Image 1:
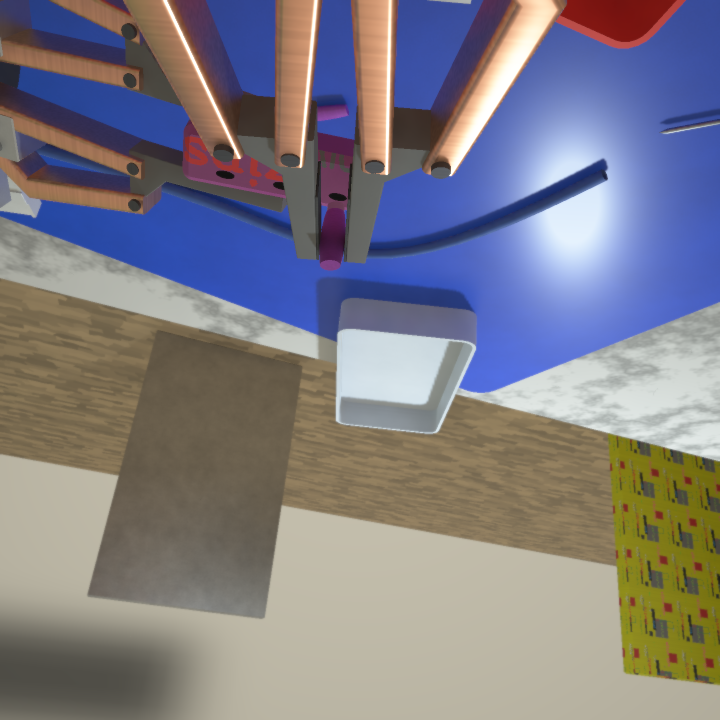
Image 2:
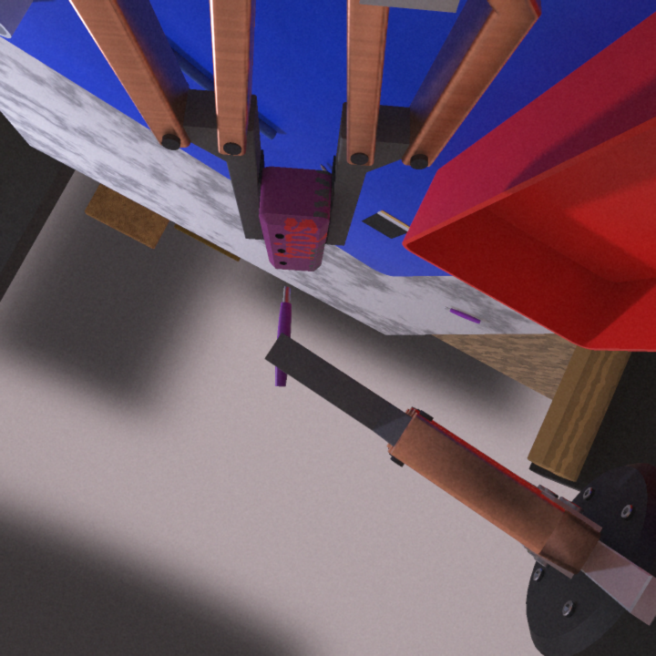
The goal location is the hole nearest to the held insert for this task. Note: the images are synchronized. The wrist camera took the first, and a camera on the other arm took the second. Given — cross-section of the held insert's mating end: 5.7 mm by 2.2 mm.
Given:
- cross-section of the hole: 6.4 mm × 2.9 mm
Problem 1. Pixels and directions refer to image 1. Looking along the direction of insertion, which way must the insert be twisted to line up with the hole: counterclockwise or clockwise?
clockwise
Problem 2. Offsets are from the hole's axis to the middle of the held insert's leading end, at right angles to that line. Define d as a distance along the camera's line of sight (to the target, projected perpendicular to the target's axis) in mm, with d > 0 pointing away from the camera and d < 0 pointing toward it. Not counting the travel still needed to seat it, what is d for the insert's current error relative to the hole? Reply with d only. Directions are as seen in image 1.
-2.3
